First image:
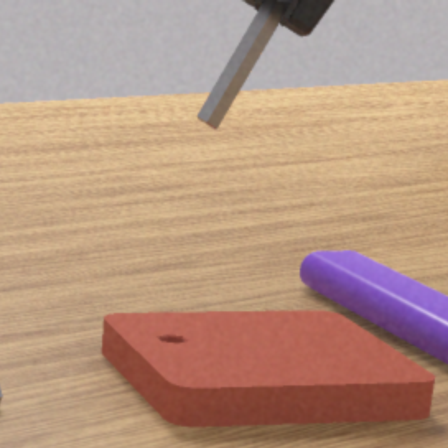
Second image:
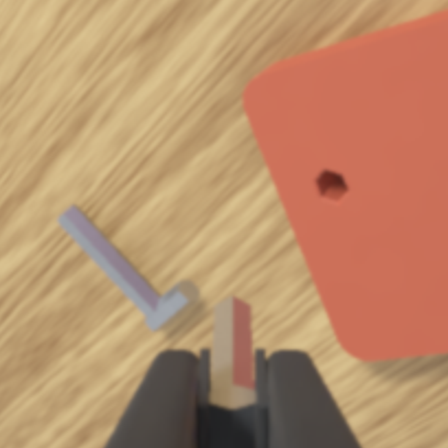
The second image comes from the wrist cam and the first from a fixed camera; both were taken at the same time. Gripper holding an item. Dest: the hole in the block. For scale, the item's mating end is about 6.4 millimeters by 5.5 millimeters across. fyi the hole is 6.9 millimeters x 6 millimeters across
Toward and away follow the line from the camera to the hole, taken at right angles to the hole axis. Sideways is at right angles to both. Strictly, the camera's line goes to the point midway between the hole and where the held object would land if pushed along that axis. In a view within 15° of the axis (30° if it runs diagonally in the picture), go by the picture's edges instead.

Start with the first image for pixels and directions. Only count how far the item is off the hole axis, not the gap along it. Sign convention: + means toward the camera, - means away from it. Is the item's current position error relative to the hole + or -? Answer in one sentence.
The error is -.
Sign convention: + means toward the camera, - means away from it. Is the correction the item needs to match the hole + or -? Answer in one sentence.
The correction is +.
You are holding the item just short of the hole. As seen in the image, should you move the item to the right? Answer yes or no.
No
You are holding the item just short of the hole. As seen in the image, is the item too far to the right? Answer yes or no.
Yes
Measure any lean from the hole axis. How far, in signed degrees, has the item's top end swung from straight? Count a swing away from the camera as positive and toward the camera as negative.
+9°
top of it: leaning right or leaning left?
right
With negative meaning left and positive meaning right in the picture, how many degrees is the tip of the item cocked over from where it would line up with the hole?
-27°
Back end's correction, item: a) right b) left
b
